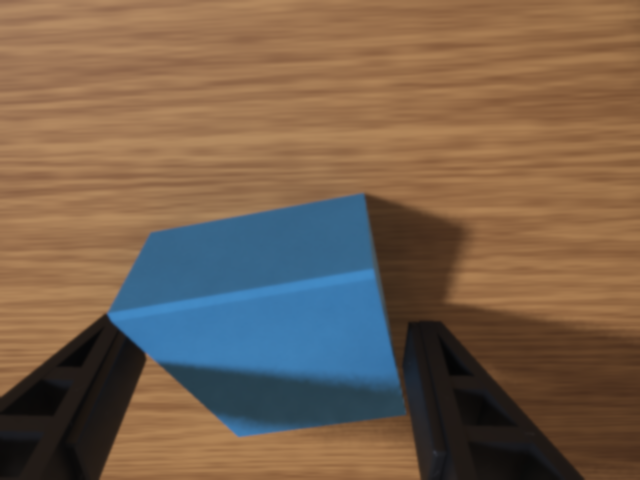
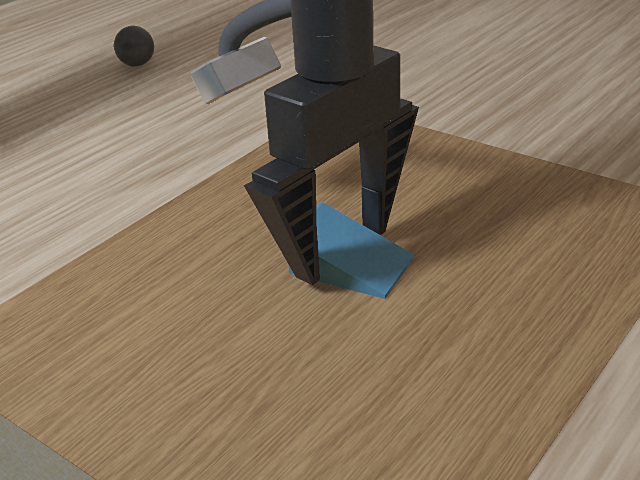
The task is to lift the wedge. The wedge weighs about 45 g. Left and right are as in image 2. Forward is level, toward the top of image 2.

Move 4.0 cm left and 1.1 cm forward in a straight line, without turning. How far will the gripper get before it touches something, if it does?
About 0.7 cm
